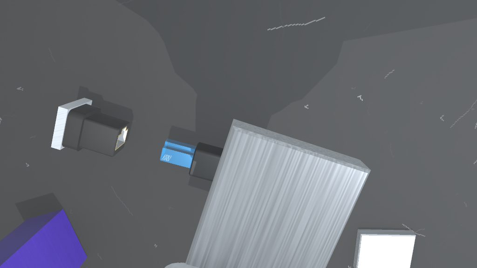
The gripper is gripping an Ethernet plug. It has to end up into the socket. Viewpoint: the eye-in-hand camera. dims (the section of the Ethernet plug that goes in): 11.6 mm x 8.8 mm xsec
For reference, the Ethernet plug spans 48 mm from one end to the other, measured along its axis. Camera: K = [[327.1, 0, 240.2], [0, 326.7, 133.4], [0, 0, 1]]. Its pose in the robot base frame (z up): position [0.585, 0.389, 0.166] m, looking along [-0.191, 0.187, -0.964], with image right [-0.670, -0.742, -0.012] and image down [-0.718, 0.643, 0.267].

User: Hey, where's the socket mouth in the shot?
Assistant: [121, 139]
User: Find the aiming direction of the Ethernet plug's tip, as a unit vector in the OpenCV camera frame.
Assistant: [-0.96, -0.26, -0.07]
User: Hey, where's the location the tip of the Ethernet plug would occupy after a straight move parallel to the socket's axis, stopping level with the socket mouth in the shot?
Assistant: [122, 137]
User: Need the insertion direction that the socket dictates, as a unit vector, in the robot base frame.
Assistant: [0.87, 0.49, 0.00]
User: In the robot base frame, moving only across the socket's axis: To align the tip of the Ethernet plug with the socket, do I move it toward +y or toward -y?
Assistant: +y
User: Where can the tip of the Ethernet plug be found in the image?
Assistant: [163, 150]
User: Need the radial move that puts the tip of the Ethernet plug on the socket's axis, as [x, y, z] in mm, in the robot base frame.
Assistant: [-0.5, 0.9, 0.0]
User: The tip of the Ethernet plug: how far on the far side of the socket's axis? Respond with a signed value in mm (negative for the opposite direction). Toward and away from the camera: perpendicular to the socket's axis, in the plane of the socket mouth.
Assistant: 0
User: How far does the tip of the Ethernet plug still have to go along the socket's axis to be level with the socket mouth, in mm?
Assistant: 21 mm
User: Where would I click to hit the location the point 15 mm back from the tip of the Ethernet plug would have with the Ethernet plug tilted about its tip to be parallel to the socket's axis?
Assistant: [193, 159]
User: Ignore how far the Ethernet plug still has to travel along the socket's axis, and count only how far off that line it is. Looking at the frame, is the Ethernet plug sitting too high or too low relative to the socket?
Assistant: Too high
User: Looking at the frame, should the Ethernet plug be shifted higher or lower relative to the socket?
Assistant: Lower
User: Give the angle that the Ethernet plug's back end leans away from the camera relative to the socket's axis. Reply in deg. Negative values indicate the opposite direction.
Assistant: -1
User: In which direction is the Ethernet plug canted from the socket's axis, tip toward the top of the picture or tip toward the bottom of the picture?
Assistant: down
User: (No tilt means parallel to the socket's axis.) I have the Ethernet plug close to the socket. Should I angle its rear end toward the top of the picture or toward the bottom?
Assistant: Bottom
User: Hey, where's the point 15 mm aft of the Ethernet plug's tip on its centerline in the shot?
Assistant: [193, 158]
